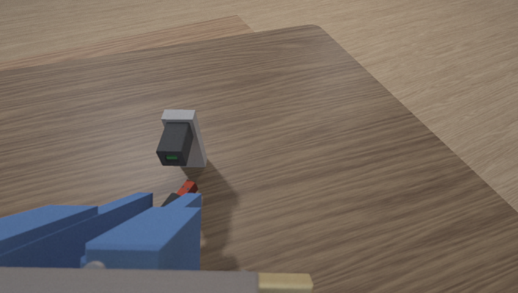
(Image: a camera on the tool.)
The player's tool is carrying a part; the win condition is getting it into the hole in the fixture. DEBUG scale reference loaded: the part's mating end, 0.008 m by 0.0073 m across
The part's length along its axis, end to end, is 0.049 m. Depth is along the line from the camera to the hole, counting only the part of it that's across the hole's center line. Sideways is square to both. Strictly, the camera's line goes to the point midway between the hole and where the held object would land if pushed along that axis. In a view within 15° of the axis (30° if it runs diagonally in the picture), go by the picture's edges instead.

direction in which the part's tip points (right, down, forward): [0.44, -0.69, 0.58]
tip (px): (192, 183)

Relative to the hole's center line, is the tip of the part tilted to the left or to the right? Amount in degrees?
right, 23°

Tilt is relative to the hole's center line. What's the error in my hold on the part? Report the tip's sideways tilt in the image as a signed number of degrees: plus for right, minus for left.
23°

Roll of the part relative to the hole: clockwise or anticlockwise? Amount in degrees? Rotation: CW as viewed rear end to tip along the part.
Hard to tell from this view: probably between 13° clockwise and 18° anticlockwise. I'd look again from closer, or from another side.
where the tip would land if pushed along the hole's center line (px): (195, 170)

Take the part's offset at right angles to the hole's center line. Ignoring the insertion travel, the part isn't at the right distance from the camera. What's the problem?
It's too far from the camera.
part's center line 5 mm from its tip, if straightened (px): (190, 190)
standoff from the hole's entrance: 10.3 mm
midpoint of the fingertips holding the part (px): (169, 209)
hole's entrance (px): (171, 158)
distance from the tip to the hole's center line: 17.0 mm
